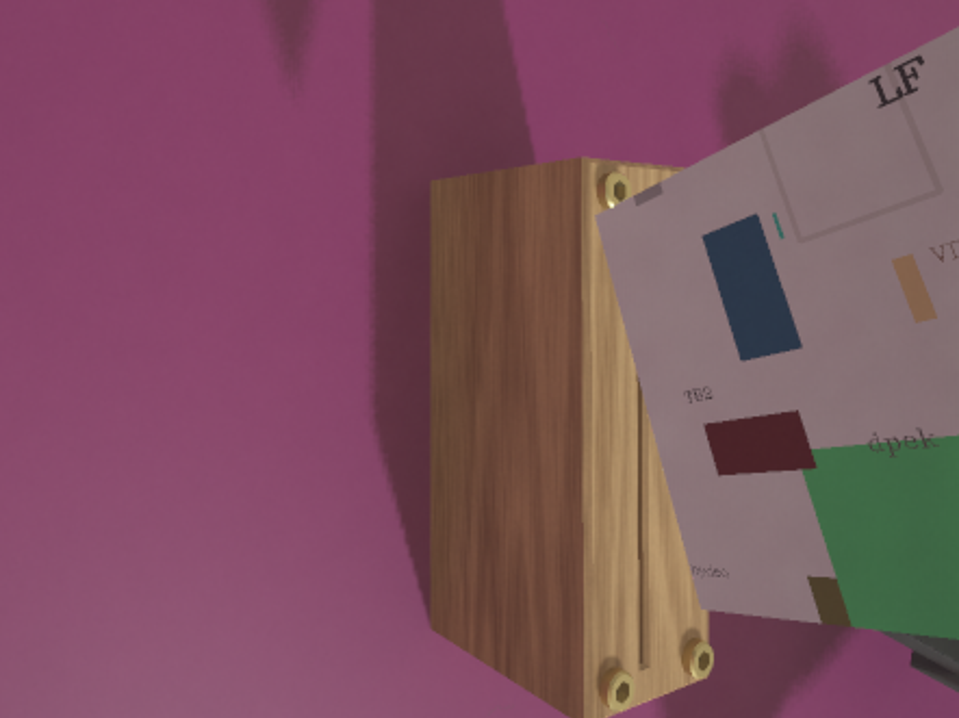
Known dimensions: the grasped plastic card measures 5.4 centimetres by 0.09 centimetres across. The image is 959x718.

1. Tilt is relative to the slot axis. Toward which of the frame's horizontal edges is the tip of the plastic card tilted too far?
Toward the bottom edge
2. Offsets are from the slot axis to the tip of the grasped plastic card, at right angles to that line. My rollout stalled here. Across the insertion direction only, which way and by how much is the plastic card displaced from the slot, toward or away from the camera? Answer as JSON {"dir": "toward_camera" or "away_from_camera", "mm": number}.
{"dir": "toward_camera", "mm": 24.8}
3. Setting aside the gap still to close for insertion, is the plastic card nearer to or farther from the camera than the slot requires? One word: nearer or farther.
nearer
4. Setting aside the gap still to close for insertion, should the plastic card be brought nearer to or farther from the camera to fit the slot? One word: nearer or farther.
farther
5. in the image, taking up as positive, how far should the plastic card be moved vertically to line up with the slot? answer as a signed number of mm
-15.3 mm
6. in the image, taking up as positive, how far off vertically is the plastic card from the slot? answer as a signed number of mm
+15.3 mm
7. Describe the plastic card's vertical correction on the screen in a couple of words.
Move it down
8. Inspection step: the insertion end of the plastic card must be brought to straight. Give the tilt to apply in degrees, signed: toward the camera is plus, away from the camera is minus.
13°
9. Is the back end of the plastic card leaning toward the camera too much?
Yes
